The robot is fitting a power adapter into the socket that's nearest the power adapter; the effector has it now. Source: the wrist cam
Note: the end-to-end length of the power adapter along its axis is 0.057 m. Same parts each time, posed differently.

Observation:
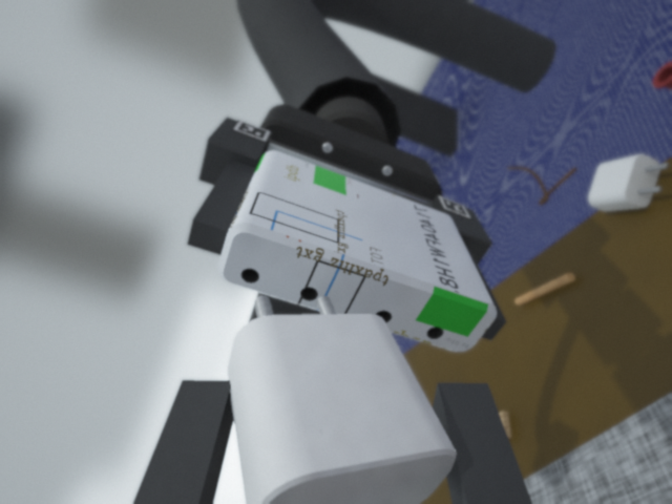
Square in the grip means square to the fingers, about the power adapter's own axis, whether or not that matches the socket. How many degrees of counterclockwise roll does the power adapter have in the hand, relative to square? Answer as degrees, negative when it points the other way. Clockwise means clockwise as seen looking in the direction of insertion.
-17

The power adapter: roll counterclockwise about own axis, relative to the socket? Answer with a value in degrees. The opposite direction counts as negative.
+5

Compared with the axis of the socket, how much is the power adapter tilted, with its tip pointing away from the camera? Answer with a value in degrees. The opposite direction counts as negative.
-3

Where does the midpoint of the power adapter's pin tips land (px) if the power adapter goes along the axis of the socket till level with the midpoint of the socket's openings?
(295, 285)

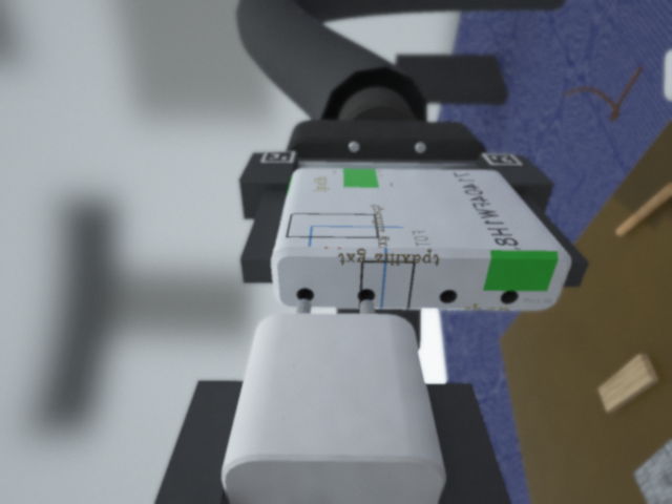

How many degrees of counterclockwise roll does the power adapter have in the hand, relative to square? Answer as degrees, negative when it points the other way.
0

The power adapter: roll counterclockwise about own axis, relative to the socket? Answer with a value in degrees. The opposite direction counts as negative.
0

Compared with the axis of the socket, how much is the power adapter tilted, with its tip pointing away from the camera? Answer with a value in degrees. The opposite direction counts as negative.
0

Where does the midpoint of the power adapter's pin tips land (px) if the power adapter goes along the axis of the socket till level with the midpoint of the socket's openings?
(335, 295)
